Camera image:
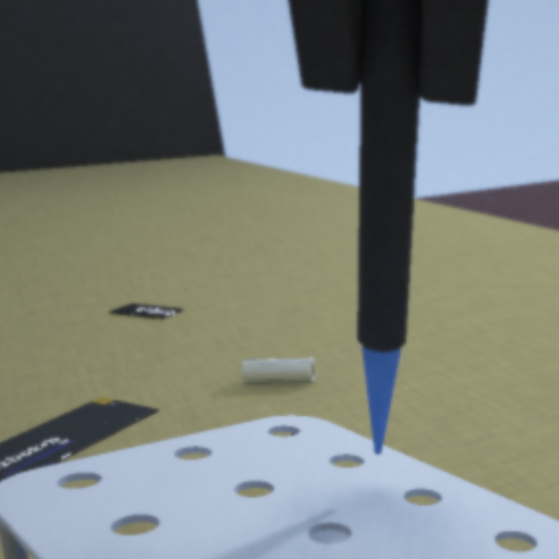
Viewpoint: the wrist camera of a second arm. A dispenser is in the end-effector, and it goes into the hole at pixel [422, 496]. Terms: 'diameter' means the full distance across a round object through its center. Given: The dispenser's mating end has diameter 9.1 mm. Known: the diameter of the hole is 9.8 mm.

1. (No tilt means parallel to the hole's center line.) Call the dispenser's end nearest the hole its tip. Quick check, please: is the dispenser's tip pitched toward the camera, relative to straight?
No
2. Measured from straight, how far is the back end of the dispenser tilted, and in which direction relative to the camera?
12°, toward the camera
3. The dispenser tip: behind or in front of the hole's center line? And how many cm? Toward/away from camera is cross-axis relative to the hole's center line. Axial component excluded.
Behind, 0.1 cm
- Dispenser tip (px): (377, 452)
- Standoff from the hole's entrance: 1.1 cm
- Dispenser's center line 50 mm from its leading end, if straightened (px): (385, 240)
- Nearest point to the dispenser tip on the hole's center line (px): (425, 456)
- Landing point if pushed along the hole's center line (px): (376, 493)
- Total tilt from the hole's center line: 12 degrees
